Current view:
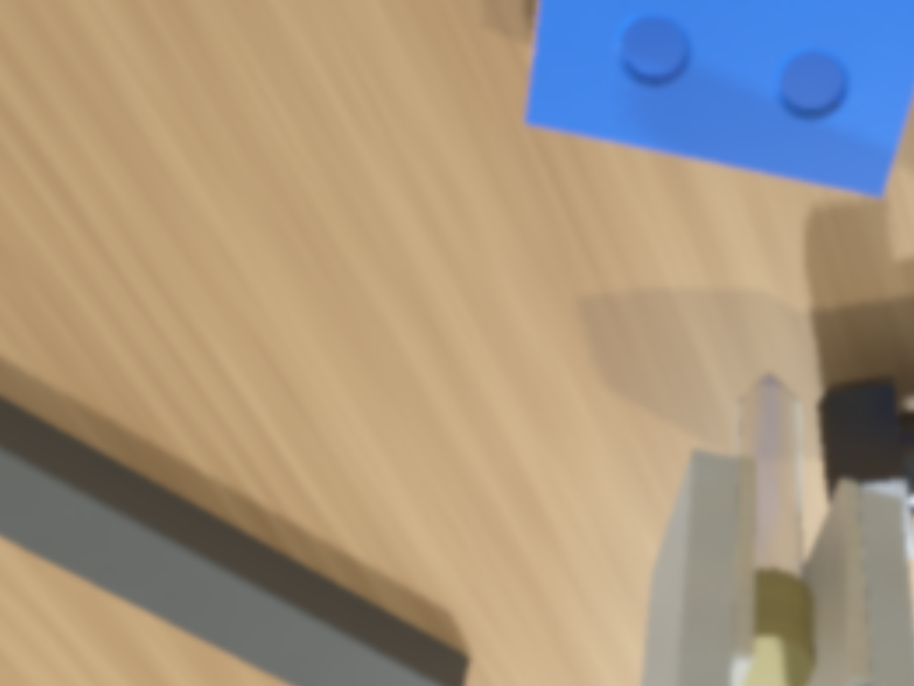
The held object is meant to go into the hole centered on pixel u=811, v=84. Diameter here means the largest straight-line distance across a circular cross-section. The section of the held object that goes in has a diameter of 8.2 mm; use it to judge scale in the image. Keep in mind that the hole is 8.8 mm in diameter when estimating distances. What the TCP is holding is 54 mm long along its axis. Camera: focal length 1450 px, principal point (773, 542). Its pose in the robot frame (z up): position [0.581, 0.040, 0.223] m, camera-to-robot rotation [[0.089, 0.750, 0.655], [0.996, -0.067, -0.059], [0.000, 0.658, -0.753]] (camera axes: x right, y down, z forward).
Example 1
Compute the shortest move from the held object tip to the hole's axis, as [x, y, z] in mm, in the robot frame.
[-26.3, 8.2, 0.0]
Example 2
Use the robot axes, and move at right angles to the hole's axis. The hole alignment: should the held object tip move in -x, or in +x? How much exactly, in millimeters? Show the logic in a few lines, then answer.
Move right ≈ 6.5 mm, along [0.07, 1.00, 0.00]
Move away from the camera ≈ -26.7 mm, along [1.00, -0.07, 0.00]
x: 6.5 × 0.07 + -26.7 × 1.0 = -26.2 mm
Answer: 26.2 mm -x
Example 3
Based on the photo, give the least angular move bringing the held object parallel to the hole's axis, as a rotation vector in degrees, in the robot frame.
[0, 0, 0]
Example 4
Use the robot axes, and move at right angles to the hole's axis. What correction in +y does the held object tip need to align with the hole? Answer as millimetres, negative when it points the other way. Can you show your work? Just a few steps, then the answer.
Move right ≈ 6.5 mm, along [0.07, 1.00, 0.00]
Move away from the camera ≈ -26.7 mm, along [1.00, -0.07, 0.00]
y: 6.5 × 1.0 + -26.7 × -0.07 = 8.4 mm
Answer: +8.4
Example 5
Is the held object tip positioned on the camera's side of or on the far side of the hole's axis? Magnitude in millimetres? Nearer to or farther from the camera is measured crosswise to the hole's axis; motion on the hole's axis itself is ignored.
26.7 mm to the far side
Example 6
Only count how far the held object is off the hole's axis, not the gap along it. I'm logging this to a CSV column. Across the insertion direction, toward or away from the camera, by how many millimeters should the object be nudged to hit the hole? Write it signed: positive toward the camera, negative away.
26.7
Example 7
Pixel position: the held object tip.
(768, 378)
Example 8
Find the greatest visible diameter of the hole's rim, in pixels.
63
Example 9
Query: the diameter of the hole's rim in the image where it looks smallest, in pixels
60
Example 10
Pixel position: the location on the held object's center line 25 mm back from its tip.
(768, 496)
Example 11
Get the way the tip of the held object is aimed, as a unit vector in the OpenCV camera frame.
[0.00, -0.66, 0.75]
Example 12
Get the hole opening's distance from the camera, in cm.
21.0 cm
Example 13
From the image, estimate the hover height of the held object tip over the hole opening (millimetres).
31.8
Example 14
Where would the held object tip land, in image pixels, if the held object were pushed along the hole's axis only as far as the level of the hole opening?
(769, 256)
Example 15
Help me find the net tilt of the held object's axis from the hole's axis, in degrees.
0
